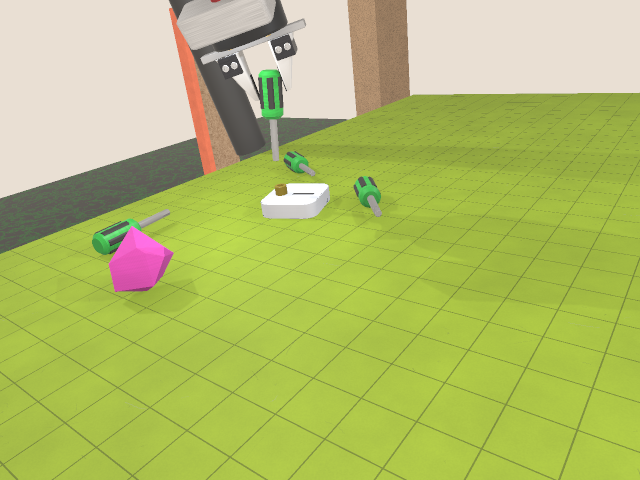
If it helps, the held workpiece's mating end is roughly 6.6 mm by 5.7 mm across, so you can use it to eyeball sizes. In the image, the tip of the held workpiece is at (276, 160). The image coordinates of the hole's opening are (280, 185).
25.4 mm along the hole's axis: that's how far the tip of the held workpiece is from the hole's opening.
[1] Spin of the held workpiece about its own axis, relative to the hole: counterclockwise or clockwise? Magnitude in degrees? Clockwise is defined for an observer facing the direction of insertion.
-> Hard to tell from this view: somewhere between 21 deg clockwise and 46 deg counterclockwise. A closer look or another angle would help.

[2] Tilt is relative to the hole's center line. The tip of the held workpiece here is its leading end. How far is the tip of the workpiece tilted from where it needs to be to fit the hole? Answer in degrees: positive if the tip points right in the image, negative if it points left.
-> -4°

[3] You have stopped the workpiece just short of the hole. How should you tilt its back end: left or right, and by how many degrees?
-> Left, 4°

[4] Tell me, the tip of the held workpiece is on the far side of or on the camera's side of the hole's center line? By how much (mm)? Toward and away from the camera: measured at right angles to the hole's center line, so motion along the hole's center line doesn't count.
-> Can't tell exactly from this view: probably between 10 mm to the camera's side and 4 mm to the far side. A closer look or another angle would help.

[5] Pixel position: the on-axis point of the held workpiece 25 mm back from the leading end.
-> (274, 134)

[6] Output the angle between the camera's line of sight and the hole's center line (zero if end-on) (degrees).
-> 73

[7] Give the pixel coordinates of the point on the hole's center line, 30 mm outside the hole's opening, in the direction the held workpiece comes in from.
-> (275, 155)

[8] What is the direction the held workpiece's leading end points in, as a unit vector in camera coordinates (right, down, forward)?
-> [0.03, 0.90, 0.43]

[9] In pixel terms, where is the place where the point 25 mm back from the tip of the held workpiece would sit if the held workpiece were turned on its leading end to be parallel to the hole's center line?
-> (272, 134)

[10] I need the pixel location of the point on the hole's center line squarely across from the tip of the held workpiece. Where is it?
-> (276, 160)

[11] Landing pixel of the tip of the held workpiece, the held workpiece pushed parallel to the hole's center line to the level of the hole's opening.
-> (279, 185)

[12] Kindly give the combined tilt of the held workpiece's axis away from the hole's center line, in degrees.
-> 5
